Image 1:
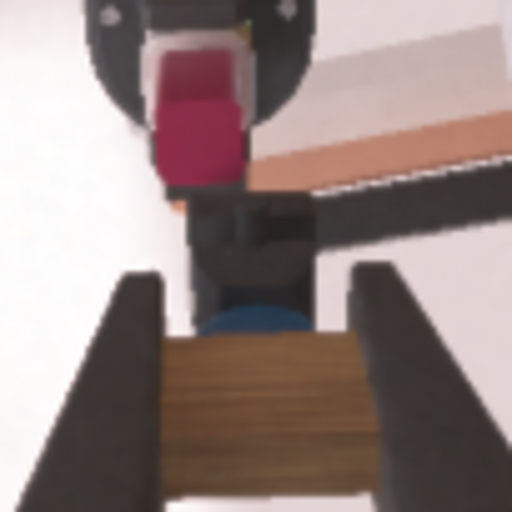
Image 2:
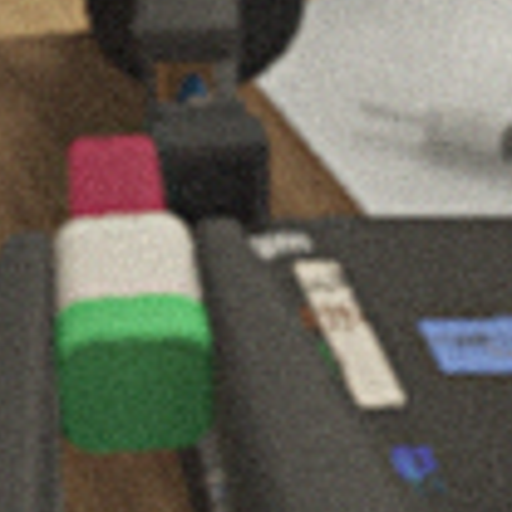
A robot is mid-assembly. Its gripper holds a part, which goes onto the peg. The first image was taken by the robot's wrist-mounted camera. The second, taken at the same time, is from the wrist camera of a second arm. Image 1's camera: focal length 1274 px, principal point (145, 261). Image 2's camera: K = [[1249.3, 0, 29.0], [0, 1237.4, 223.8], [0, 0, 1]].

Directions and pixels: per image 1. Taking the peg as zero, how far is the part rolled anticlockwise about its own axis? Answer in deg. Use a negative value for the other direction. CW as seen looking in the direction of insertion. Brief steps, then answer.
Across its leading end, its midline runs from (188, 250) to (311, 245)
Matched to the peg, that would run from (188, 250) to (311, 245)
So it's rolled about 0°
So: 0

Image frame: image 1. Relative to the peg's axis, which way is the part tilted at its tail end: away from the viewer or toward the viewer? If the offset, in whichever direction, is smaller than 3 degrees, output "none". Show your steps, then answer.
If it were straight, the part would be seen about 26° from end-on
It's seen about 26° from end-on
Its tail end leans 26 - 26 = 0°
So: none

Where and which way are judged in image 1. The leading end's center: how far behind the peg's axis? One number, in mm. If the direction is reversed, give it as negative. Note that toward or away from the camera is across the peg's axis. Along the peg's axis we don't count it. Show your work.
Image 1: leading end at (249, 247), peg at (199, 143)
Image 2: leading end at (212, 195), peg at (111, 174)
Let g be the gap along the axis, d the offset away from image 1's camera, and s the offset to the right in image 1
s ≈ 6.8 mm
In image 1 it looks 15.9 mm out along the axis: 0.36 g + 0.93 d - 0.05 s = 15.9
In image 2 it looks -5.0 mm out along the axis: 0.51 g - 0.05 d - 0.86 s = -5.0
Solving: g = 3.3 mm, d = 16.2 mm
So: 16.2
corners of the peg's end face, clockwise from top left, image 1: (152, 103), (242, 98), (245, 182), (157, 186)
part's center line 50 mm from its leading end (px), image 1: (266, 431)
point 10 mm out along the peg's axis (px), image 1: (199, 168)
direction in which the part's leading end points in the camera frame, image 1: [0.03, -0.44, 0.90]
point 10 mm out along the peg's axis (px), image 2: (108, 144)
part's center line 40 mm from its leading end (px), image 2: (186, 84)
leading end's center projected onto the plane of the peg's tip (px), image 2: (214, 205)
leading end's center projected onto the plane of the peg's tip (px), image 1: (249, 238)

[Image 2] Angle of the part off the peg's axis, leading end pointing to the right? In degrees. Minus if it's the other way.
0

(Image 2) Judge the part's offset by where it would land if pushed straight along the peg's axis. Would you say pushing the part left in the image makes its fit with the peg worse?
No

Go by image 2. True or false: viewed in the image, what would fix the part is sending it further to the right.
False
